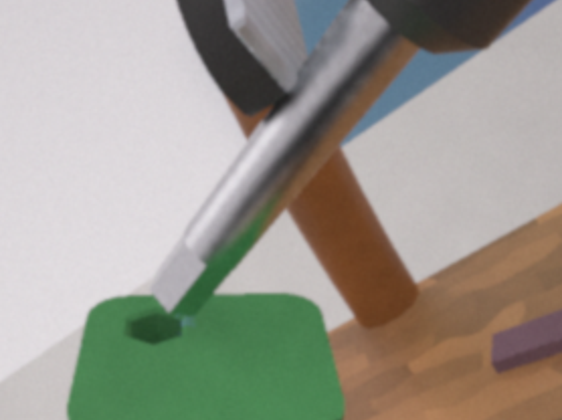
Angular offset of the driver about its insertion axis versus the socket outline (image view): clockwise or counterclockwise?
clockwise

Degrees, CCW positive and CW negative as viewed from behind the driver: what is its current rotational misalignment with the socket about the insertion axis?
-8°

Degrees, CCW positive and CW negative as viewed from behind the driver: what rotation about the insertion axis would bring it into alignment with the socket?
8°

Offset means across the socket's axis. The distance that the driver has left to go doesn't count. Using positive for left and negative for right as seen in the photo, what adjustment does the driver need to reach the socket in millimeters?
+3 mm

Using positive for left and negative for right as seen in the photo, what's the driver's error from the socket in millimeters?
-3 mm

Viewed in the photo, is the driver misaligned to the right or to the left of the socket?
Right

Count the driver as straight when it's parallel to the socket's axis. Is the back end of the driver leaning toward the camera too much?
Yes

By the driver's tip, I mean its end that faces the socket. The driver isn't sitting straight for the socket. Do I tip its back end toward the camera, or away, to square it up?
Away

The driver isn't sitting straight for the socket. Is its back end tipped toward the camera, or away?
Toward

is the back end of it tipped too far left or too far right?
right

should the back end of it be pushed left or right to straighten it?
left
